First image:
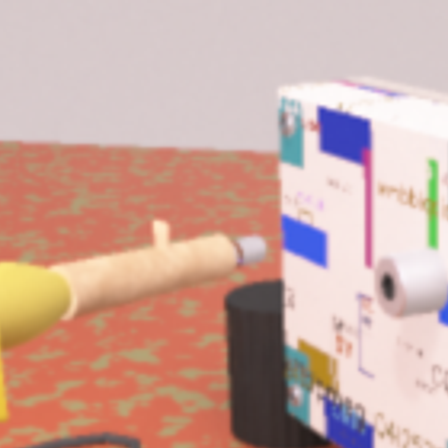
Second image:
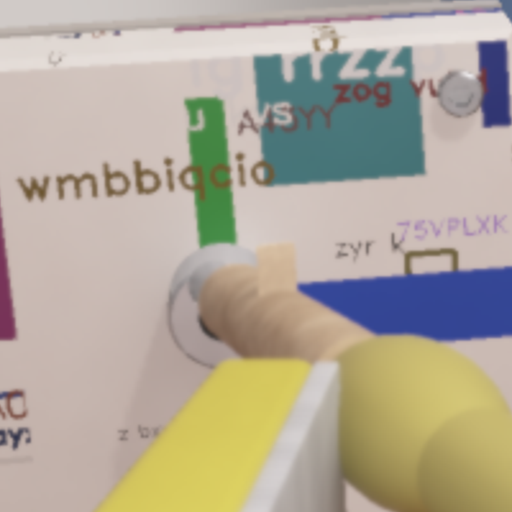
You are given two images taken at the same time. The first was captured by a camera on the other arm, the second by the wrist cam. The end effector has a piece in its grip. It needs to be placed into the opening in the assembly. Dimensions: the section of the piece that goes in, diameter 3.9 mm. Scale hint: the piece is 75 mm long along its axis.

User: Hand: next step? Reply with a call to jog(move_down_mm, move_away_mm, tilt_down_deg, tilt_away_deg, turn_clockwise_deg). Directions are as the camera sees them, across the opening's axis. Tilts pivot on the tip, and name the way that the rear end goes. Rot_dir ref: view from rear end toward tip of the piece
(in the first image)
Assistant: jog(8.5, 2.5, -4, 17, 0)
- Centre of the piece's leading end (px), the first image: (257, 248)
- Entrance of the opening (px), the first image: (388, 287)
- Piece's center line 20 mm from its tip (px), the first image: (148, 273)
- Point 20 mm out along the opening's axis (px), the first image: (269, 306)
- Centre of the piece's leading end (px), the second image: (211, 283)
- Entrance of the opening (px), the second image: (223, 317)
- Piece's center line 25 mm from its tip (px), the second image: (313, 355)
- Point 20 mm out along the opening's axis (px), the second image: (222, 384)
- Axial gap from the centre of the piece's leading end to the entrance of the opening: 21.6 mm
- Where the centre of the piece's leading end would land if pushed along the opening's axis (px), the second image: (213, 221)
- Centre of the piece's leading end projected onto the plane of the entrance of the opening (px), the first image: (388, 229)
